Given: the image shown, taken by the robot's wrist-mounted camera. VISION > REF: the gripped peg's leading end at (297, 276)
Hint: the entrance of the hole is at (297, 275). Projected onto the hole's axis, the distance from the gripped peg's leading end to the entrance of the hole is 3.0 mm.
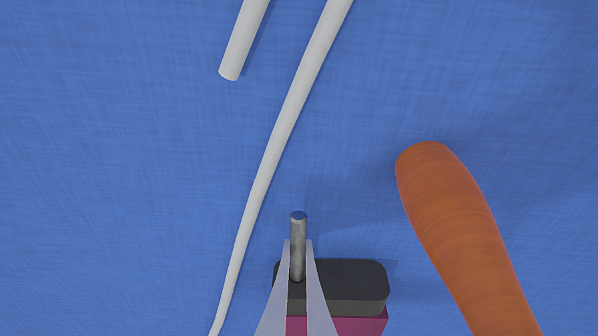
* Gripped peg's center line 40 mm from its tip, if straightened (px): (298, 228)
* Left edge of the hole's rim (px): (289, 274)
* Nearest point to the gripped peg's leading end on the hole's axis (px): (297, 272)
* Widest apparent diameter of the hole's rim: 15 px
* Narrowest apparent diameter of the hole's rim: 14 px
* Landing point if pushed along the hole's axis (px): (297, 279)
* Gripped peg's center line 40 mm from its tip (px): (298, 228)

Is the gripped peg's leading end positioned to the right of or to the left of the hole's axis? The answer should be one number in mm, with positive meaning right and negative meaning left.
0
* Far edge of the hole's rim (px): (297, 268)
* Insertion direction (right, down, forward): [-0.01, 0.77, 0.63]
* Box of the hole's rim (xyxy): [289, 268, 304, 282]

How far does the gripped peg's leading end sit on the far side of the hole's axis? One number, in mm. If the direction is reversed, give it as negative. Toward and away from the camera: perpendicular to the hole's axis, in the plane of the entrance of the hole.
-2
